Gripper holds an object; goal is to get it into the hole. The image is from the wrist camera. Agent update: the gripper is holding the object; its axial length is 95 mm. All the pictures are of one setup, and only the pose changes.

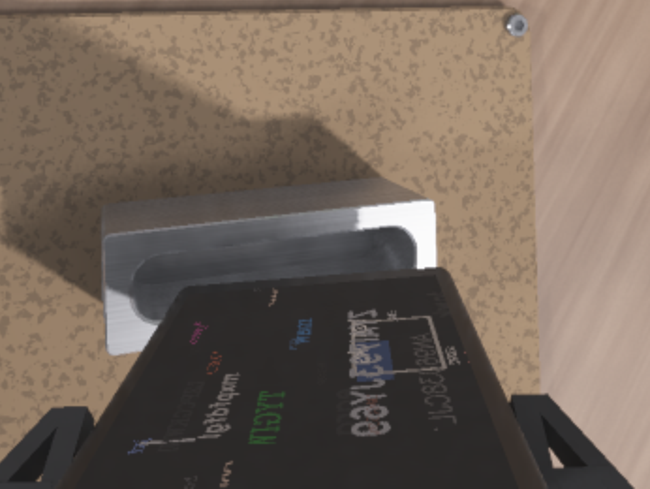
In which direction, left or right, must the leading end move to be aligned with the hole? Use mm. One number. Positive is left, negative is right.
4
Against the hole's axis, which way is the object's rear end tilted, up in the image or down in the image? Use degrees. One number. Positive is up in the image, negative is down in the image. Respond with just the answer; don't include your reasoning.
-1
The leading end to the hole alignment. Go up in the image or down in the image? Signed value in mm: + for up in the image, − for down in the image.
2
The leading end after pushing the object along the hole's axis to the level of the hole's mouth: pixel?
(302, 280)

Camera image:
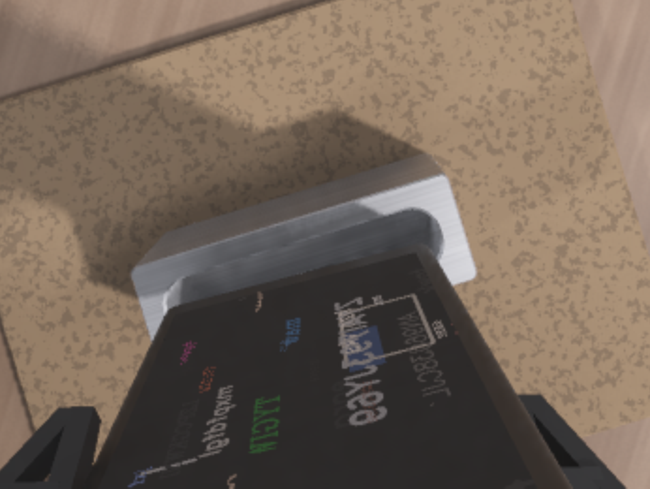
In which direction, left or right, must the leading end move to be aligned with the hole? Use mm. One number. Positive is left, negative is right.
0
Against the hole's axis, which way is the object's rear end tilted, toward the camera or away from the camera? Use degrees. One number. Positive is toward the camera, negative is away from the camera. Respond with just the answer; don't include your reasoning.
0
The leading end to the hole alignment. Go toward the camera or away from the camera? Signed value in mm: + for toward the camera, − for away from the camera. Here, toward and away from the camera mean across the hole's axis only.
0
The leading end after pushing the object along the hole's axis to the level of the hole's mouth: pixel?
(303, 275)

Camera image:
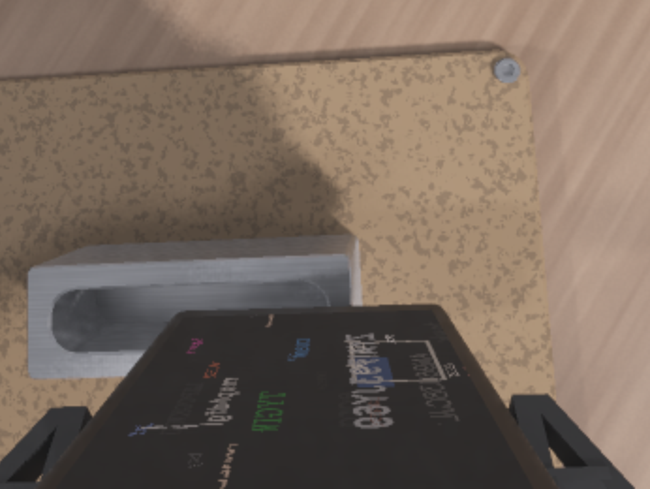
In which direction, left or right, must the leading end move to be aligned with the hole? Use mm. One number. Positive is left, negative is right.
28
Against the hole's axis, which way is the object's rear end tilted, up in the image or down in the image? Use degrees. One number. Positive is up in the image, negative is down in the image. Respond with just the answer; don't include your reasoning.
0
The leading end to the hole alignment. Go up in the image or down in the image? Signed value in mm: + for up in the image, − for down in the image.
-1
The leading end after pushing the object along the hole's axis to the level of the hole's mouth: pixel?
(314, 314)

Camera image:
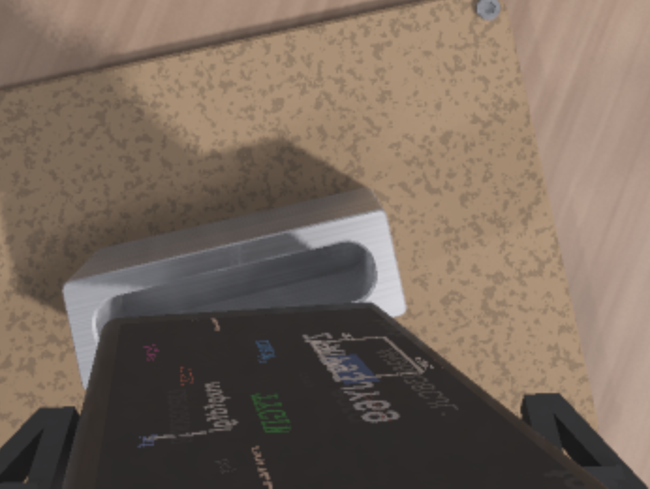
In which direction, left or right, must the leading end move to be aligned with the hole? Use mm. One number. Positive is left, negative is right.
3
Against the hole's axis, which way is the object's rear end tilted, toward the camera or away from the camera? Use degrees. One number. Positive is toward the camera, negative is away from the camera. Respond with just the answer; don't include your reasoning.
7
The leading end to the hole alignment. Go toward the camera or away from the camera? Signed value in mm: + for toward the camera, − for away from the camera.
1
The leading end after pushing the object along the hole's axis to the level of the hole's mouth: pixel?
(251, 304)

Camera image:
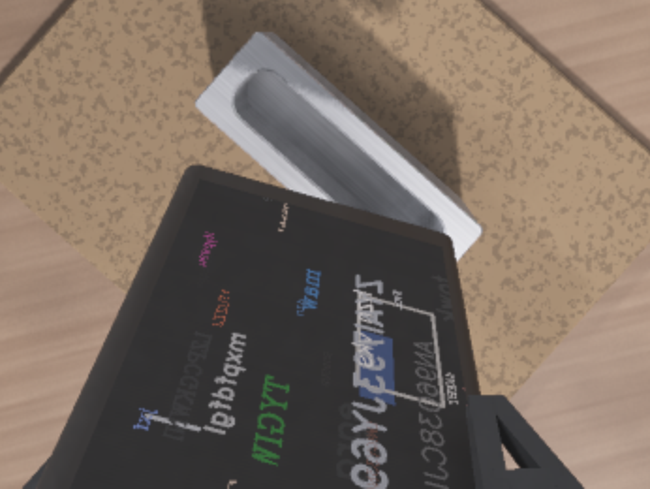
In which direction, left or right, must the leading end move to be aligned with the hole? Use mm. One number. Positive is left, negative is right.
-4
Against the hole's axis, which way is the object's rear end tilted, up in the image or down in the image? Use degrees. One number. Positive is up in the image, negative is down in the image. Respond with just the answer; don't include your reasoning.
-19
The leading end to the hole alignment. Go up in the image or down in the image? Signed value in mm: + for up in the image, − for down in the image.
4
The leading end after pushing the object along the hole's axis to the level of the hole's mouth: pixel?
(322, 185)

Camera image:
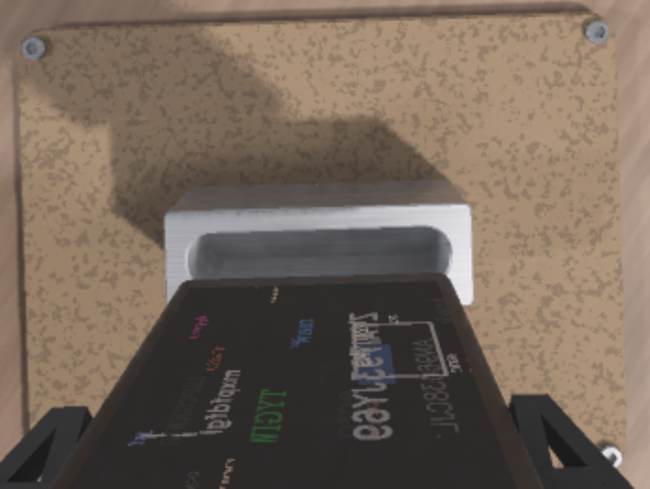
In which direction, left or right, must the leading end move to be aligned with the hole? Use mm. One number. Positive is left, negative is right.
0
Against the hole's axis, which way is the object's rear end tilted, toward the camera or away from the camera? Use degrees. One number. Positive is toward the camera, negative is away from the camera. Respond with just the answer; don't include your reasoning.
0
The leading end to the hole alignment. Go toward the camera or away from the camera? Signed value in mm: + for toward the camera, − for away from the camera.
0
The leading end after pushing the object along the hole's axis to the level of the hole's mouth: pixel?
(318, 259)

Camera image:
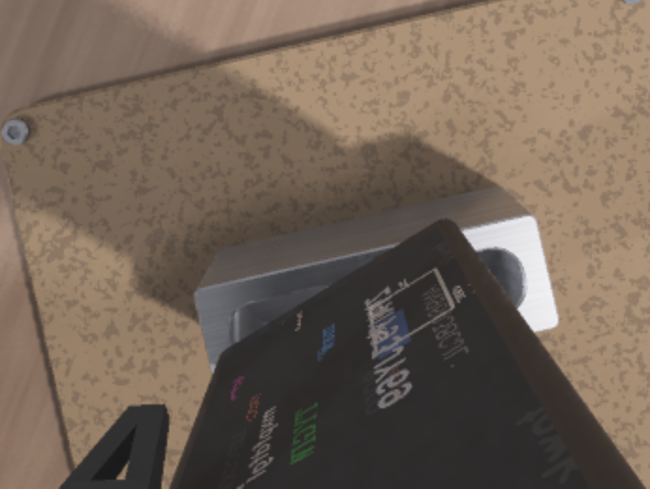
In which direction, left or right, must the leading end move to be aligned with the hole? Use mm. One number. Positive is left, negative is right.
-7
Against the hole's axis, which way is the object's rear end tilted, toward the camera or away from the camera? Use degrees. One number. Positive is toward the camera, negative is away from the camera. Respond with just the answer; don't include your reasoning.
1
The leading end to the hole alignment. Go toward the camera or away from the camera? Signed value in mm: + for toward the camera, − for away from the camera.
-3
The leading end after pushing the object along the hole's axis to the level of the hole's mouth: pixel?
(341, 296)

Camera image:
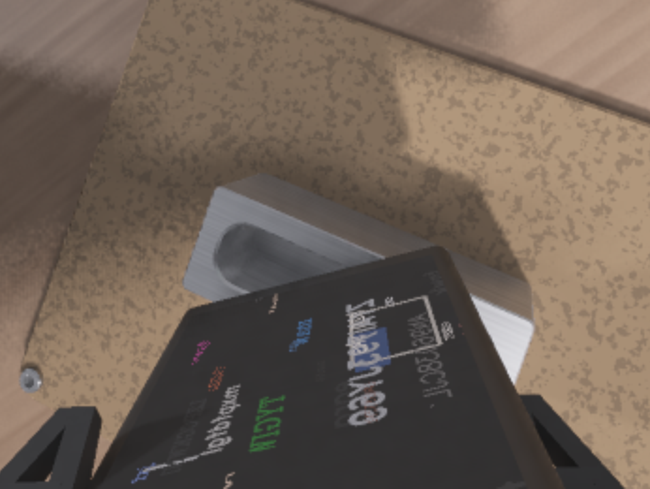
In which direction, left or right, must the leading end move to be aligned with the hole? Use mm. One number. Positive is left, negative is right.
-5
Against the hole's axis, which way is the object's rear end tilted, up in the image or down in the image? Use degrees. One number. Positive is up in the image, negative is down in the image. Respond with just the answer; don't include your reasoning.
-4
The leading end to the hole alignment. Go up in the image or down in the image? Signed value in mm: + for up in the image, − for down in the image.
-3
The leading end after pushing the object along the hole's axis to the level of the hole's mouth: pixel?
(325, 287)
